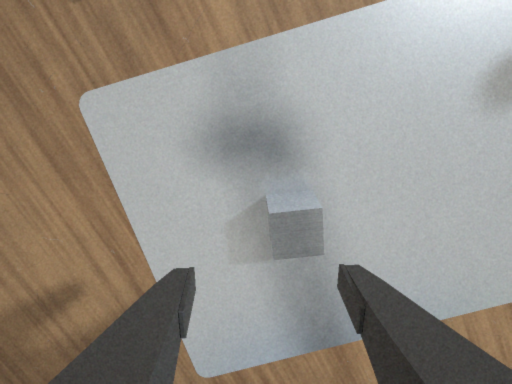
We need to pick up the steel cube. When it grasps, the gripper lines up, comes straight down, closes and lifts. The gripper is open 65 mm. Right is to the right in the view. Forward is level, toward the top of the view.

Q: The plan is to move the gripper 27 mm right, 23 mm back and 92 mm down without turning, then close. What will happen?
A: It's held firmly, and lifts cleanly.

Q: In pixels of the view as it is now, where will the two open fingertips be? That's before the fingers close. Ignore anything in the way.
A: (250, 232) and (340, 231)

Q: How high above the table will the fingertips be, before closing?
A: 14 mm

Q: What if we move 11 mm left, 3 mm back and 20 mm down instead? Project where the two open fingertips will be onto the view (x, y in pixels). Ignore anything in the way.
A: (178, 262) and (305, 259)

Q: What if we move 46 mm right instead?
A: (296, 276) and (436, 273)

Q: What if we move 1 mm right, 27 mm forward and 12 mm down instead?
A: (198, 213) and (338, 211)

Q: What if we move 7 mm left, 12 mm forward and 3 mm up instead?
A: (177, 257) and (326, 254)

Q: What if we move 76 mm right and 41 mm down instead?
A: (338, 235) and (451, 233)

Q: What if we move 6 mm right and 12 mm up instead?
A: (206, 294) and (359, 290)
